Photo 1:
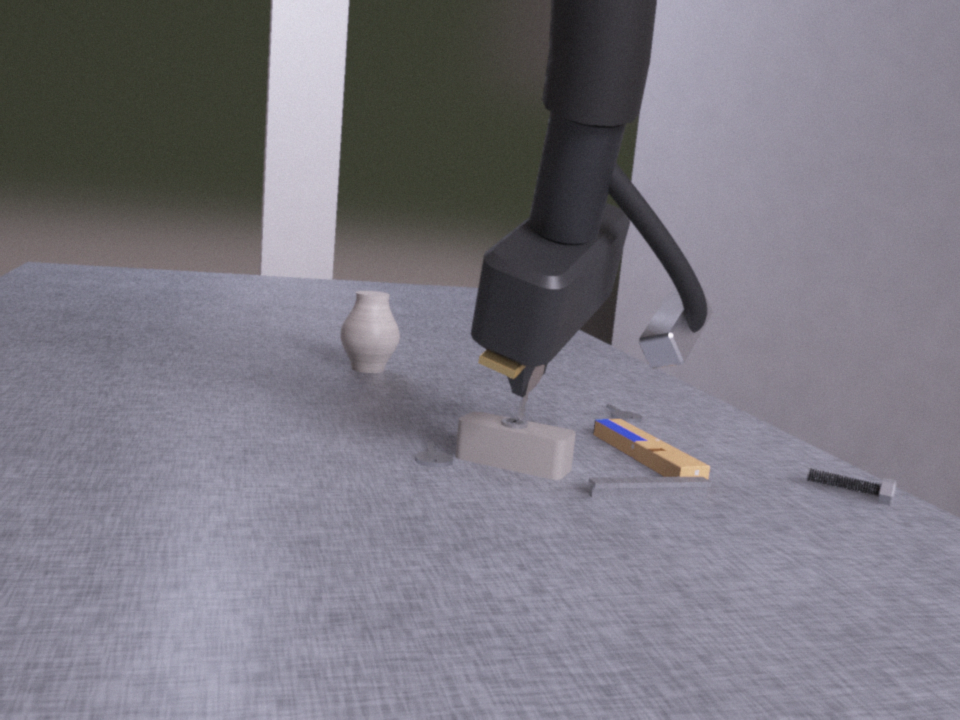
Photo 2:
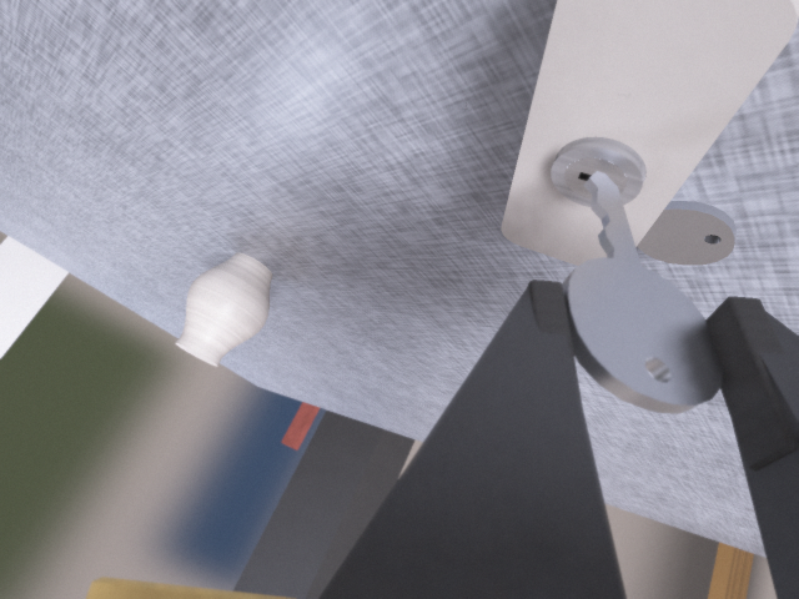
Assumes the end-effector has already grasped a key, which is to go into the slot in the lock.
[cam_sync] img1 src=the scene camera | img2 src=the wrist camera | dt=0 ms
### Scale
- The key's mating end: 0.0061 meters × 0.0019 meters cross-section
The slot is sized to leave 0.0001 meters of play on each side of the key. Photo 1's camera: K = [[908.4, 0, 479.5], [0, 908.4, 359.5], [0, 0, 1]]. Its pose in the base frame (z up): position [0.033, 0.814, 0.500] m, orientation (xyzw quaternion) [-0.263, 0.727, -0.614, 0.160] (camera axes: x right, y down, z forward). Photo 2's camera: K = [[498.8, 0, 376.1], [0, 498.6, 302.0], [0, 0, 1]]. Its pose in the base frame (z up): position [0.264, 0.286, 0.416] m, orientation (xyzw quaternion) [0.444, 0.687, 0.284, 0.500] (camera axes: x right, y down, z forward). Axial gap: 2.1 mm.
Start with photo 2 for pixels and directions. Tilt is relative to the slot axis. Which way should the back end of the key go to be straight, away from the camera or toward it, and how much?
Away from the camera, 12 degrees.

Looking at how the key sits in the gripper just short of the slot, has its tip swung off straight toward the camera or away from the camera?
Its tip has swung 12° away from the camera.

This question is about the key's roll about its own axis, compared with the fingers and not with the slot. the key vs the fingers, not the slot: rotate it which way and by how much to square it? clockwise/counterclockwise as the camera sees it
counterclockwise, 15°

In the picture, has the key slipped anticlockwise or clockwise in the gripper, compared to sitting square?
clockwise

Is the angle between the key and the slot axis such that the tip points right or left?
Left

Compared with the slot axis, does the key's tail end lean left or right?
Right

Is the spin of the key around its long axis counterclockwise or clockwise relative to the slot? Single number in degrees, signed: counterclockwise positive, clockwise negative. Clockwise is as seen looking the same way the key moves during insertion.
-18

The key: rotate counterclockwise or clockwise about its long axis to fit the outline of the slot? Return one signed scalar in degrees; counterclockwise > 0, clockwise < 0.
18

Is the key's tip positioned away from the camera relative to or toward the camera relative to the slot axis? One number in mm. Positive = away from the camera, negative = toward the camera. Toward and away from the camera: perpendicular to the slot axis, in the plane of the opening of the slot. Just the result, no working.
-4

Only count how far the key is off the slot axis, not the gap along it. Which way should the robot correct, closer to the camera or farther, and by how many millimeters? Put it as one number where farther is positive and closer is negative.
+4 mm
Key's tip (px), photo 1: (519, 419)
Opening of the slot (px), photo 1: (514, 421)
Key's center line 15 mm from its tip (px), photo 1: (523, 402)
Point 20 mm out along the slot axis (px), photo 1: (517, 392)
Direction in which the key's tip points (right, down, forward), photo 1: [-0.15, 0.80, 0.58]
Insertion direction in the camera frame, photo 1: [-0.09, 0.98, 0.20]
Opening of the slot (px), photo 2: (594, 179)
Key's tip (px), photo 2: (597, 175)
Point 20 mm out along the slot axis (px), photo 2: (564, 258)
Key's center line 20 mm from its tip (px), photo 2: (617, 250)
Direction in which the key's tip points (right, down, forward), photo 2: [0.09, -0.80, 0.60]
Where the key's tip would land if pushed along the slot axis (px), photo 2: (600, 168)
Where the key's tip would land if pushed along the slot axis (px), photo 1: (519, 422)
